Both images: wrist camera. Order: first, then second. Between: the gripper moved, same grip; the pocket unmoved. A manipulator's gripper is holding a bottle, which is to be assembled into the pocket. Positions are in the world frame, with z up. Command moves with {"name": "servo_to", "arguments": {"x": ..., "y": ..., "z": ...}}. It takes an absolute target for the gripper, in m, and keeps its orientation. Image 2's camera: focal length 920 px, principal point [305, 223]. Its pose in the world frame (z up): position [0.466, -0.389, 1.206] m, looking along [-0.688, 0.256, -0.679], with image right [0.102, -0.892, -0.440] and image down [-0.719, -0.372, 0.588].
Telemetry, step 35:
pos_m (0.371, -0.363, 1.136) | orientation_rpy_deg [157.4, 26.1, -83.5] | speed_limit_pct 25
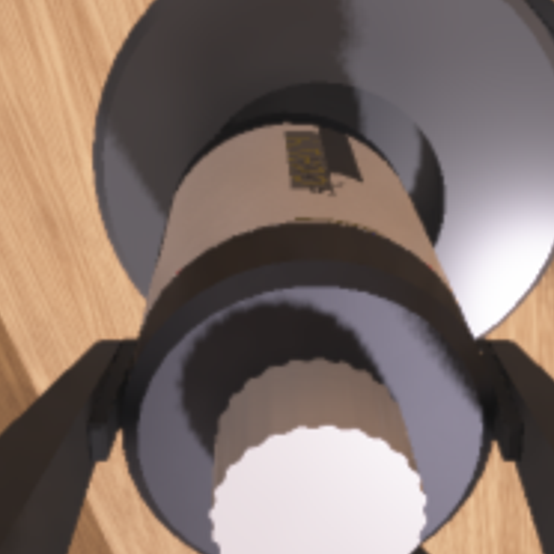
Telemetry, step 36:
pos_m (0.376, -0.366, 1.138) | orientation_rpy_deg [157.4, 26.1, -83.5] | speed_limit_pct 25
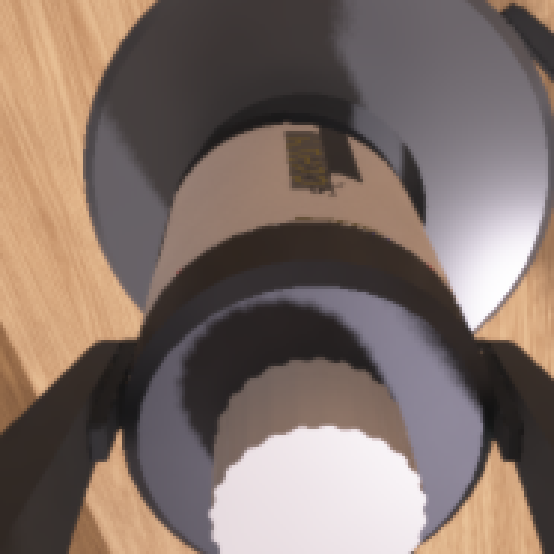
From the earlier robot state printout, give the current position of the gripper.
(0.376, -0.366, 1.138)
